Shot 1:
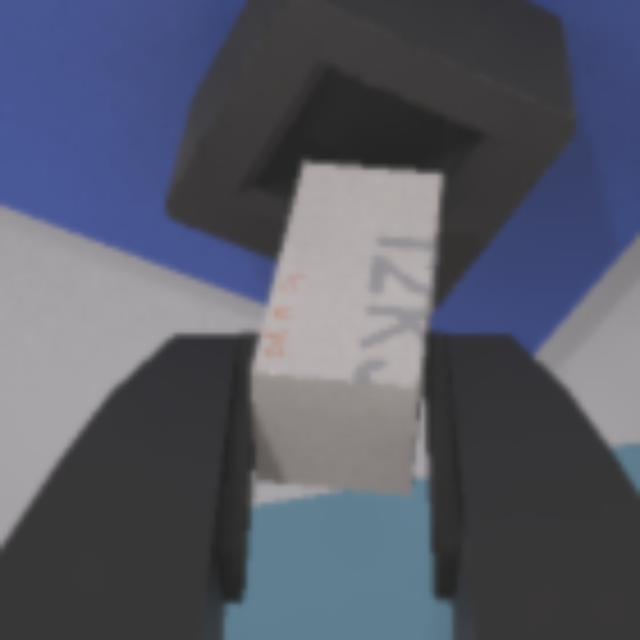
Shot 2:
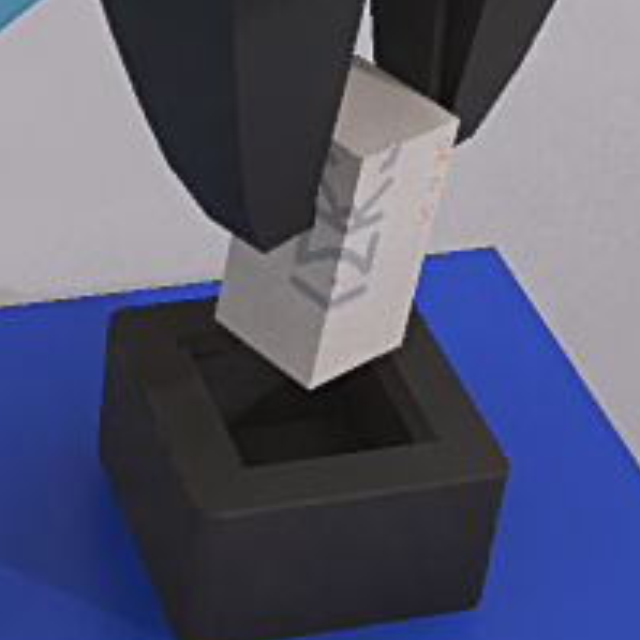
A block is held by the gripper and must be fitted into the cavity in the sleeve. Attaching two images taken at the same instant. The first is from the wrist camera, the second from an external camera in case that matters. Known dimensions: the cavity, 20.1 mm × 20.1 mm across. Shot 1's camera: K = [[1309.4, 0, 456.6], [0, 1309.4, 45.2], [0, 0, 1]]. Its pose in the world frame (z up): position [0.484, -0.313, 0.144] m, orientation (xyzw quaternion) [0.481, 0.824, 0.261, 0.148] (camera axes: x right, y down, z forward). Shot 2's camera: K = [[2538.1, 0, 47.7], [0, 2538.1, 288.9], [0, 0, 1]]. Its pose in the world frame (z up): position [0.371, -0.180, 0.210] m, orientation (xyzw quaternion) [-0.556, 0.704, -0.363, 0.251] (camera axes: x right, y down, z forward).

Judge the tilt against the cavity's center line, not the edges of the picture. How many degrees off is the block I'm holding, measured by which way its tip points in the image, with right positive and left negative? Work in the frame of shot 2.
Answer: -3.9°

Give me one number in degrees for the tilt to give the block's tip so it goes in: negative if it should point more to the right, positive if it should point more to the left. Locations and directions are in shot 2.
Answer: -3.9°

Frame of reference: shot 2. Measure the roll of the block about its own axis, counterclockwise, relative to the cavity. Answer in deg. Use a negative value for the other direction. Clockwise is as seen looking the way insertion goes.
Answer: 26.1

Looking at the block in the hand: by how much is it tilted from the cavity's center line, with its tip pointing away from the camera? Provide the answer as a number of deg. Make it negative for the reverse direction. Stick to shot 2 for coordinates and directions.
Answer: -1.9
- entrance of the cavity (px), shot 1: [365, 171]
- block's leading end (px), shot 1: [371, 221]
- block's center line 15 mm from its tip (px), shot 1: [354, 319]
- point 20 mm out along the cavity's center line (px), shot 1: [356, 298]
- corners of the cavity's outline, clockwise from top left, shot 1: [326, 75], [485, 145], [401, 257], [249, 196]
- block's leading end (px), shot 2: [307, 331]
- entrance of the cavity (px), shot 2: [303, 387]
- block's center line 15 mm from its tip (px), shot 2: [333, 221]
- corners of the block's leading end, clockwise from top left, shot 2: [214, 318], [306, 276], [400, 344], [309, 389]
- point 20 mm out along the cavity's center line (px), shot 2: [324, 245]
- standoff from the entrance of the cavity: 8.7 mm
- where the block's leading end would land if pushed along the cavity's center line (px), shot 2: [298, 391]
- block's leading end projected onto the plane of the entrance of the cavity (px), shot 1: [374, 170]
